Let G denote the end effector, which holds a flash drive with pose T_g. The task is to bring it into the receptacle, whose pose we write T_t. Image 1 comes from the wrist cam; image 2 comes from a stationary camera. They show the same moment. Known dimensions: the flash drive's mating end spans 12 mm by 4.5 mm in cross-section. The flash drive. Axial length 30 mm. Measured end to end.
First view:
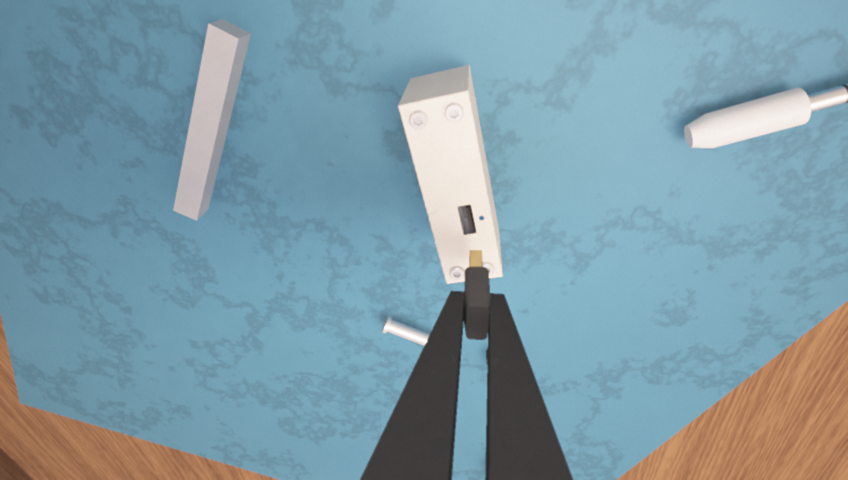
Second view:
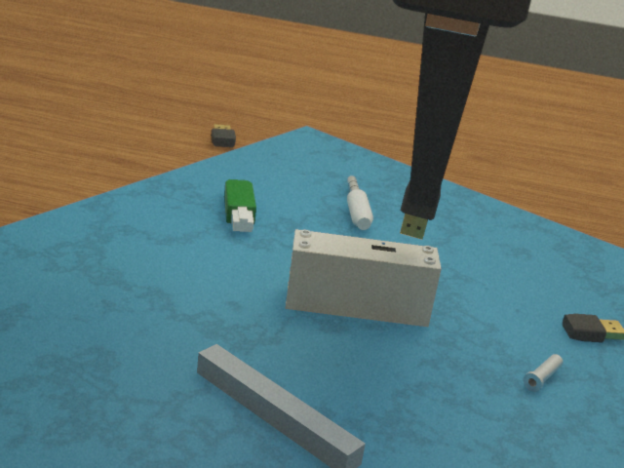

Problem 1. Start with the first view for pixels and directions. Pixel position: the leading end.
[475, 262]
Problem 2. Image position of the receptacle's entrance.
[467, 220]
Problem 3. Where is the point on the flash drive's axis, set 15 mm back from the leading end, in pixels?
[476, 290]
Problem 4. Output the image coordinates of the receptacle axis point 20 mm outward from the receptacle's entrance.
[466, 251]
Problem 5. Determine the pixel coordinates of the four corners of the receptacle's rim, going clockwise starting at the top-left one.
[456, 206], [470, 204], [476, 233], [463, 235]
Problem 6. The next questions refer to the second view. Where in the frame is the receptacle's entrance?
[383, 248]
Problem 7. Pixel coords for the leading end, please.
[411, 235]
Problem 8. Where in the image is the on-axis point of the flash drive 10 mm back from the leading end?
[416, 217]
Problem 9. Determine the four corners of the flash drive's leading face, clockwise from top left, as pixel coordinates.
[400, 230], [423, 236], [422, 240], [399, 233]
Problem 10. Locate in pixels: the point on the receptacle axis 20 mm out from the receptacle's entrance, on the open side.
[390, 213]
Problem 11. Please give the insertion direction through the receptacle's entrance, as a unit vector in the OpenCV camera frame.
[-0.13, 0.89, 0.45]
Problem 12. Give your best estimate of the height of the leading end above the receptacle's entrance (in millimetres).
9.3
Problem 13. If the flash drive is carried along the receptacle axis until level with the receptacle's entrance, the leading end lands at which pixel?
[408, 251]
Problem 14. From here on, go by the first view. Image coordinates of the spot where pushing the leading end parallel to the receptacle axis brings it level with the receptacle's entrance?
[475, 247]
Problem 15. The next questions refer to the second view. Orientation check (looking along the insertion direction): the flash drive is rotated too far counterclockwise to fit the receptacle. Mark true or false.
False
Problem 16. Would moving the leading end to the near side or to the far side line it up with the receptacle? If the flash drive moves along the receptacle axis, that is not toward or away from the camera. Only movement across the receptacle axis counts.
near side
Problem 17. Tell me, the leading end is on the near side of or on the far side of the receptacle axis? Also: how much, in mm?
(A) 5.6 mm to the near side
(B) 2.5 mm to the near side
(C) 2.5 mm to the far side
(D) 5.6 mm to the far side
C
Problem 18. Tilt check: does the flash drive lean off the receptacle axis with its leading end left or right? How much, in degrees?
3 deg left
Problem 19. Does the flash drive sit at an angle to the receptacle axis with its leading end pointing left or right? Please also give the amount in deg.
3 deg left
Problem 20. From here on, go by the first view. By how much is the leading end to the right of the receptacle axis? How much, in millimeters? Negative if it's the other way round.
+3.1
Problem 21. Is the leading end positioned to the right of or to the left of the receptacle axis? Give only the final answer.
right
